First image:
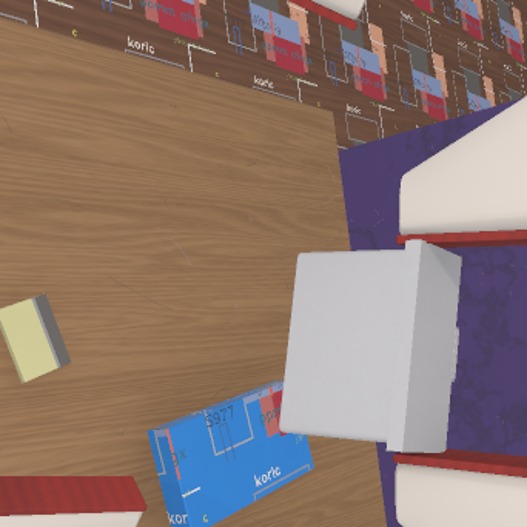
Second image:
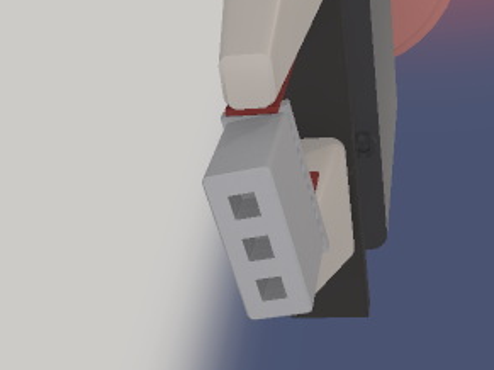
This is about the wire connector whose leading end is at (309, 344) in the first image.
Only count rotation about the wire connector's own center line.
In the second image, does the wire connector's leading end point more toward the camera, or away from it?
Toward

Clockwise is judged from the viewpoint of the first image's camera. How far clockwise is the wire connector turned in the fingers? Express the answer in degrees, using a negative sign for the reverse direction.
8

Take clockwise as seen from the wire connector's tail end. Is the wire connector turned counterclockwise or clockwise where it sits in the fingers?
Clockwise

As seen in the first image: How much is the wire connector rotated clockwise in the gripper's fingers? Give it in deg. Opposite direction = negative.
8

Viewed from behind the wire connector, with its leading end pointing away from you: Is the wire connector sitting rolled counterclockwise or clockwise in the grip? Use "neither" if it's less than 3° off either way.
Clockwise

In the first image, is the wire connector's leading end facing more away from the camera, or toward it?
Away
